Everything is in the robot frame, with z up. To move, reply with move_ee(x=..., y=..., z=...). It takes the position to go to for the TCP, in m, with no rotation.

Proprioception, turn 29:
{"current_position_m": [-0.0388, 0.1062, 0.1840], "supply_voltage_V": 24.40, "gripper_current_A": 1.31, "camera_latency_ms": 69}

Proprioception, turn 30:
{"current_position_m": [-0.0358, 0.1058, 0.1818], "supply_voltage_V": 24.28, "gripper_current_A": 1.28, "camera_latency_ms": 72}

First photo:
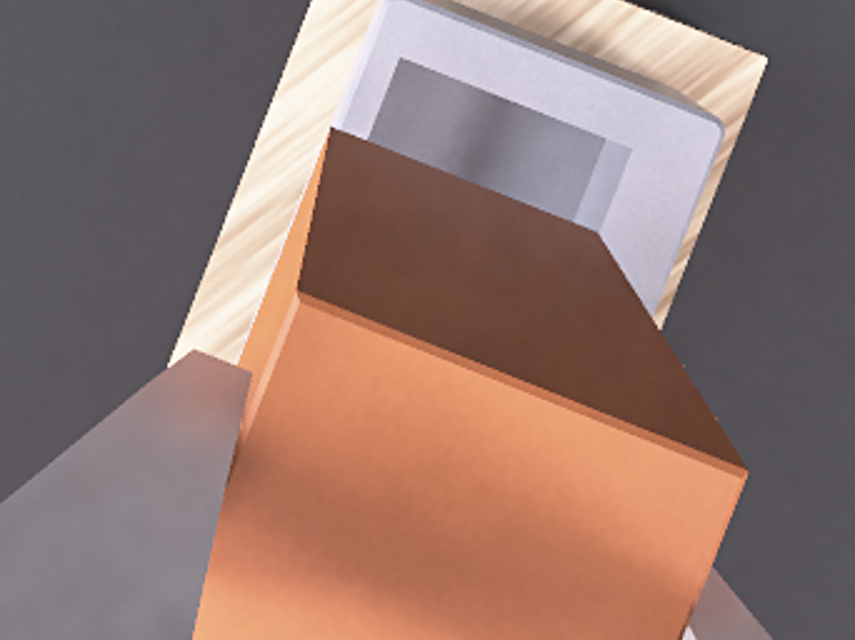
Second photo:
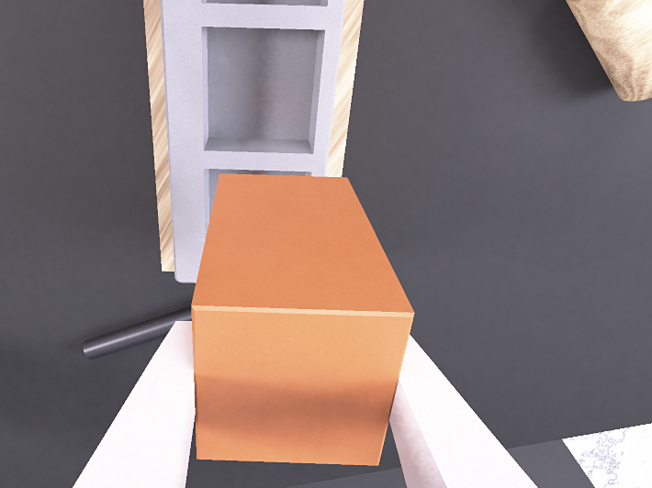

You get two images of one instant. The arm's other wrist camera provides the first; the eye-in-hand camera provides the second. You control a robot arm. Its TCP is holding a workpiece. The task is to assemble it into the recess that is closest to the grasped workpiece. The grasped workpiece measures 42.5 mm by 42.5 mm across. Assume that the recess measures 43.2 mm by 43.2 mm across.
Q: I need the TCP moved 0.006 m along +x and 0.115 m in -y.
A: move_ee(x=-0.0298, y=-0.0092, z=0.1818)

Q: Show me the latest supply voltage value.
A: 24.28 V

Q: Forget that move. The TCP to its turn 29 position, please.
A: move_ee(x=-0.0388, y=0.1062, z=0.1840)
